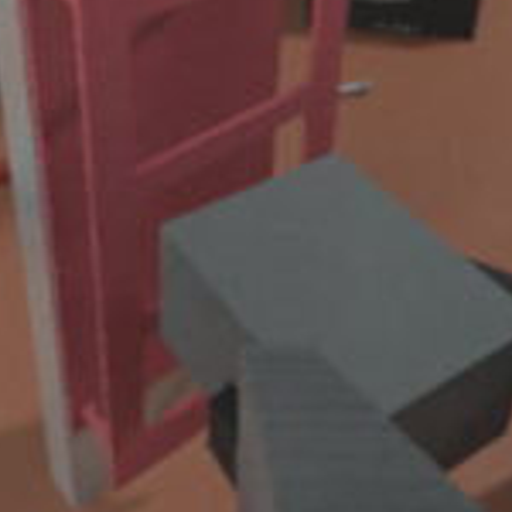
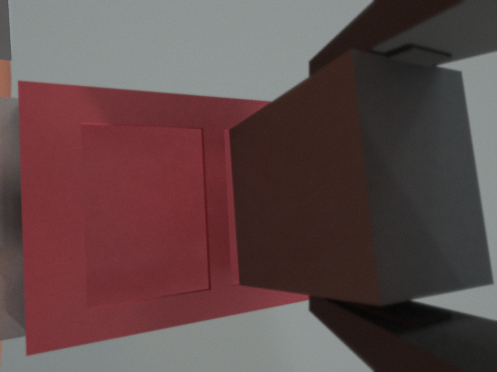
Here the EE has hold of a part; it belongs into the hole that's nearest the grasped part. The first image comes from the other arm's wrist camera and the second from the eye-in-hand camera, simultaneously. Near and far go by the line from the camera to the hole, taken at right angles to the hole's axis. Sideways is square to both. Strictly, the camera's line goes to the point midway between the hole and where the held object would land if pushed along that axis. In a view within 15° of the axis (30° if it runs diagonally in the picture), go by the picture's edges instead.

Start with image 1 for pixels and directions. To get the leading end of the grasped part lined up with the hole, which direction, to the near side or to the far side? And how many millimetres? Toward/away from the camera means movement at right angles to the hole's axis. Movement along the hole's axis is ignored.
Near side, 2.3 mm
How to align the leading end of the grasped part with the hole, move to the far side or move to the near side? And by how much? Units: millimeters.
Near side, 2.3 mm
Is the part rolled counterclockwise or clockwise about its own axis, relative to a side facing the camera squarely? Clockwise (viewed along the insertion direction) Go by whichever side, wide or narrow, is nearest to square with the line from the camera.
Clockwise
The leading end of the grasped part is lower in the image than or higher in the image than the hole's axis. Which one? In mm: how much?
Lower, 1.6 mm
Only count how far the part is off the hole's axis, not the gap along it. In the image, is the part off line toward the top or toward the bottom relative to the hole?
Toward the bottom
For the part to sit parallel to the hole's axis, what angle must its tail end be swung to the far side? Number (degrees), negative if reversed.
3.0
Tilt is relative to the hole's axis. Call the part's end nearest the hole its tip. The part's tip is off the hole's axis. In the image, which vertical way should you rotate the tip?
Down
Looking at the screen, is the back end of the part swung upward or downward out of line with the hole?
downward
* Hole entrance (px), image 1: x=228, y=212
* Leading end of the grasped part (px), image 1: x=248, y=241
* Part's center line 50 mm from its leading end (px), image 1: x=425, y=428
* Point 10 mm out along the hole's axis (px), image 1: x=259, y=240
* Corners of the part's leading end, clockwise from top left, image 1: x=160, y=225, x=336, y=151, x=322, y=254, x=159, y=332
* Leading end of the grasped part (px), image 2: x=279, y=204
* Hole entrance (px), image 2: x=275, y=204
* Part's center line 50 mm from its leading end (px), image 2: x=417, y=174
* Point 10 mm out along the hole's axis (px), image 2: x=293, y=203
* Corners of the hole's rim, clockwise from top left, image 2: x=224, y=128, x=313, y=132, x=321, y=272, x=231, y=286
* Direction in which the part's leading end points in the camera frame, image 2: [-0.46, 0.15, 0.88]
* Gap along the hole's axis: 6.9 mm
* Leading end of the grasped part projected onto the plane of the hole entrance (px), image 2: x=267, y=204
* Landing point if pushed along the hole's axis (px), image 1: x=227, y=222
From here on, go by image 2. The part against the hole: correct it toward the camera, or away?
away
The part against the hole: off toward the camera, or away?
toward the camera
